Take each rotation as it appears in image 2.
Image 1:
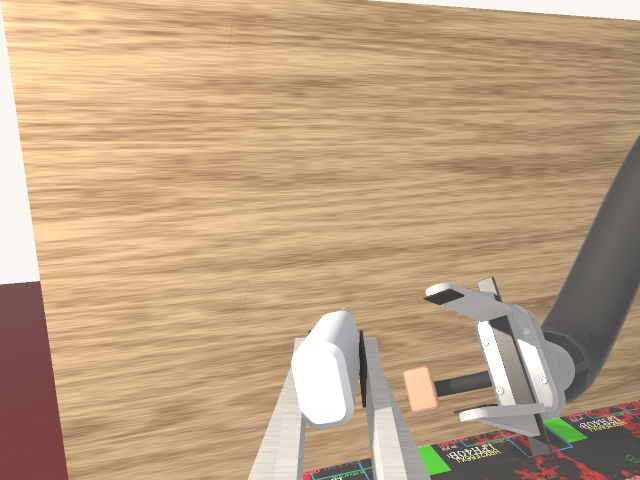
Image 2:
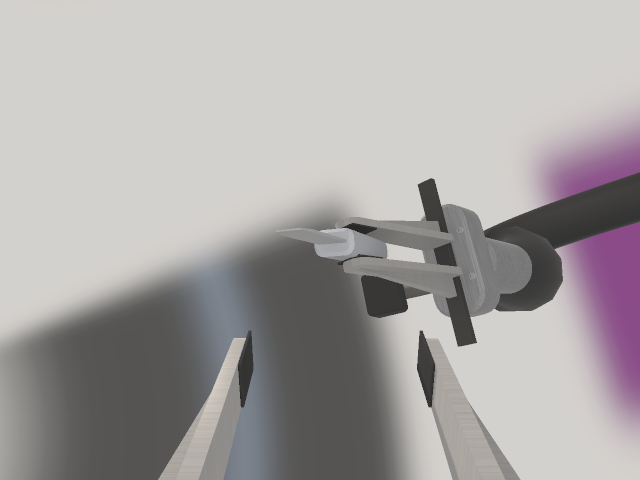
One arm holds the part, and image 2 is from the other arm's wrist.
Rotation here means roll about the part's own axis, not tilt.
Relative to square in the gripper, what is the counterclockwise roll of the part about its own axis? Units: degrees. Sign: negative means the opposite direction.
-11
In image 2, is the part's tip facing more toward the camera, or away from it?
toward
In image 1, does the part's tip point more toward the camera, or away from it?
away
